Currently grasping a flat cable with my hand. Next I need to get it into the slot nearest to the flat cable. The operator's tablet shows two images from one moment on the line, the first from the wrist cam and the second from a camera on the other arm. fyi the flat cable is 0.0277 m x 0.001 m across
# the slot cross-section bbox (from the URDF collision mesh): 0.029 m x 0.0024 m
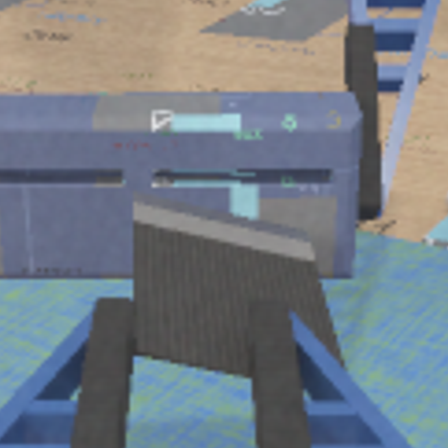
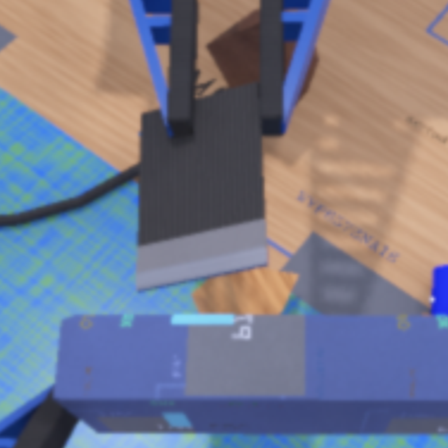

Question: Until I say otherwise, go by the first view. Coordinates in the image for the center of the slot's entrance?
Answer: (242, 177)
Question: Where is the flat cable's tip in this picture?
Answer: (220, 214)
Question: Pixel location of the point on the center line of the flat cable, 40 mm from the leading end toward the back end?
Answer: (242, 356)
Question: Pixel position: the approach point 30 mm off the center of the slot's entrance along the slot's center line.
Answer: (246, 248)
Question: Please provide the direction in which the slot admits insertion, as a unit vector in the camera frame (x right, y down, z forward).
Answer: [0.01, -0.44, 0.90]
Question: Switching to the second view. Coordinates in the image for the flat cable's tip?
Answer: (200, 278)
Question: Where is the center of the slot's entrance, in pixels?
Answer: (178, 330)
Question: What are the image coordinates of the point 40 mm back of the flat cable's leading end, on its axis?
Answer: (198, 114)
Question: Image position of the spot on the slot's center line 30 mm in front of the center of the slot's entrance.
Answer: (185, 188)
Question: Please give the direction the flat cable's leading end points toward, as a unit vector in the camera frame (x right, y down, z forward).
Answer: [0.06, 0.93, -0.36]
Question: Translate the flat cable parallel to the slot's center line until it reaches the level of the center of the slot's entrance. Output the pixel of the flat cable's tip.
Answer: (198, 333)
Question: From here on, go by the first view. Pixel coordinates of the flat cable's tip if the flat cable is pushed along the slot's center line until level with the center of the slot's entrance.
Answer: (220, 189)
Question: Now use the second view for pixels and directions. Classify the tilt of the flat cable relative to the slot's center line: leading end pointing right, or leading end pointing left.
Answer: Right
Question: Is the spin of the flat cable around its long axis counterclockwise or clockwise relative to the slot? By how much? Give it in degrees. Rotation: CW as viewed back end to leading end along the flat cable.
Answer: Clockwise, 16°
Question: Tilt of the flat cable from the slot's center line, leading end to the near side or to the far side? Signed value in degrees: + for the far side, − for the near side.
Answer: -6
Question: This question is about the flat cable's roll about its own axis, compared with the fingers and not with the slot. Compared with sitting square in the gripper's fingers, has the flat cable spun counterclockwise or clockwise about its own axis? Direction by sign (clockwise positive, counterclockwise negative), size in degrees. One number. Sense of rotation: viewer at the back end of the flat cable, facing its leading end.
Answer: +15
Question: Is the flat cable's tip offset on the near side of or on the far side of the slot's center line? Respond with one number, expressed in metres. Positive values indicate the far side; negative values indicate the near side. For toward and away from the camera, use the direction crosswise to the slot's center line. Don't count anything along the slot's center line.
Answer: +0.0014
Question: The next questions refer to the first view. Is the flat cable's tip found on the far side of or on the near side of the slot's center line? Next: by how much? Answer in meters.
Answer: Far side, 0.0019 m
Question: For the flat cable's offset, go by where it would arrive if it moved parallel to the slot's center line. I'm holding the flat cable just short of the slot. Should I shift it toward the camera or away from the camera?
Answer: I should shift it toward the camera.
